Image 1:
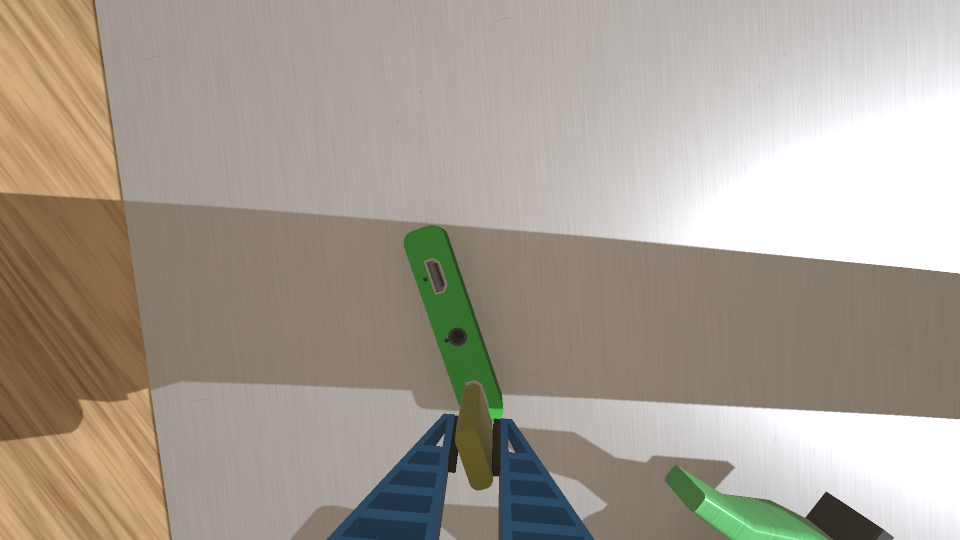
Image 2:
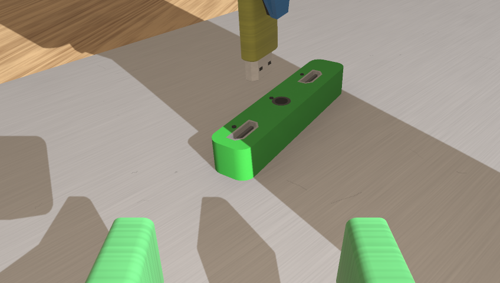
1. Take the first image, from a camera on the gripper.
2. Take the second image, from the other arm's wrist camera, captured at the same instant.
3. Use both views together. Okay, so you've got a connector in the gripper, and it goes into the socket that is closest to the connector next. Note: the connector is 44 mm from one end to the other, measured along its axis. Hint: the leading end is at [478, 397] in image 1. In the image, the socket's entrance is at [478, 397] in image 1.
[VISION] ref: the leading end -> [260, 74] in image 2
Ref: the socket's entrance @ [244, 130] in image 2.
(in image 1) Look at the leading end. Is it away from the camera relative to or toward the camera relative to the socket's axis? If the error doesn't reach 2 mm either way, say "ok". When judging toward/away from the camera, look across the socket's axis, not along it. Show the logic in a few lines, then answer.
Image 1: leading end at [478, 397], socket at [478, 397]
Image 2: leading end at [260, 74], socket at [244, 130]
Let g be the gap along the axis, d the offset away from image 1's camera, and s the offset to the right in image 1
s ≈ 0.1 mm
In image 1 it looks 0.3 mm out along the axis: 0.38 g + 0.93 d = 0.3
In image 2 it looks 21.6 mm out along the axis: 0.85 g - 0.27 d - 0.46 s = 21.6
Solving: g = 22.6 mm, d = -8.9 mm
Answer: Toward
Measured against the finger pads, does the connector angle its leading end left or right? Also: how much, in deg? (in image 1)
0 degrees
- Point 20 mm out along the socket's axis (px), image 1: [476, 416]
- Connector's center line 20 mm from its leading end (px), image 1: [476, 420]
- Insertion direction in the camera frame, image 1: [0.03, -0.06, 1.00]
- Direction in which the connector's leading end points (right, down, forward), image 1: [0.02, -0.06, 1.00]
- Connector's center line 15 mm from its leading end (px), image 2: [259, 38]
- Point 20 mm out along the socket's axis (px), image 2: [241, 87]
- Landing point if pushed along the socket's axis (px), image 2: [262, 123]
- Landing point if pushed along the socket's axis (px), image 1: [479, 378]
